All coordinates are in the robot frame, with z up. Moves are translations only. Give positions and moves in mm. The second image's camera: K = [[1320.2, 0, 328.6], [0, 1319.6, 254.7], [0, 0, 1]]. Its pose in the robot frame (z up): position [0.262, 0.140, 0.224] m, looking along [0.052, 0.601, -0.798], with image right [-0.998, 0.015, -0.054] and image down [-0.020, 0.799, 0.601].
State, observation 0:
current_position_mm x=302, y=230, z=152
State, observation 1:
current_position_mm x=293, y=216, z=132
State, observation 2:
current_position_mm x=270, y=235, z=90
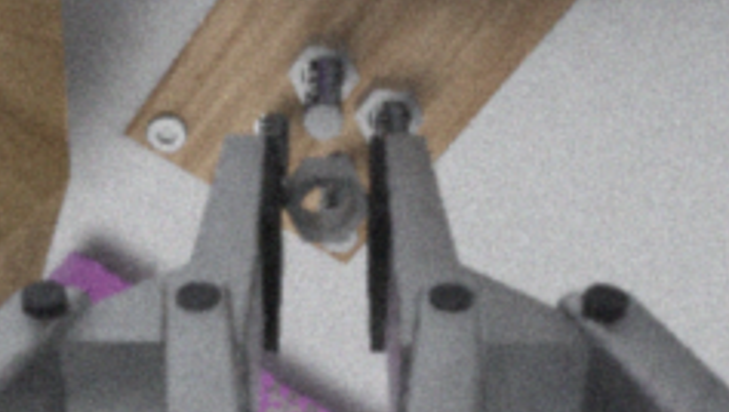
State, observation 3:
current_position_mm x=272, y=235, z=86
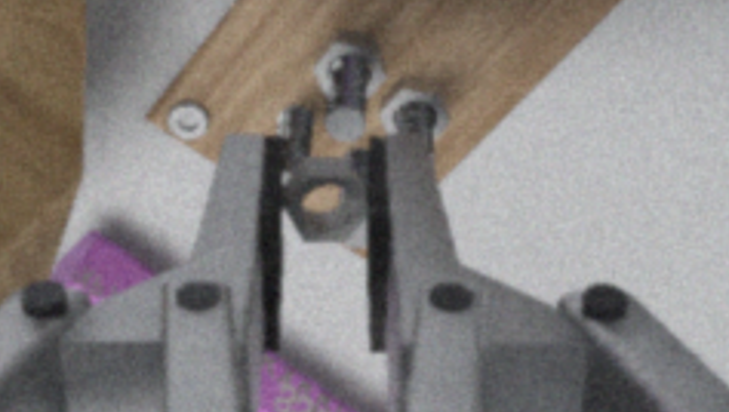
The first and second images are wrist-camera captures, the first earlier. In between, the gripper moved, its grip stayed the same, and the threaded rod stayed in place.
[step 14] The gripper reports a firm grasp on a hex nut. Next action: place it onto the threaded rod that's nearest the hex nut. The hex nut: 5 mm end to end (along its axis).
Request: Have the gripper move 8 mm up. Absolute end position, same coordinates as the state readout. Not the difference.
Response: x=272, y=235, z=94
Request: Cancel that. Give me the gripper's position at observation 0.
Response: x=302, y=230, z=152
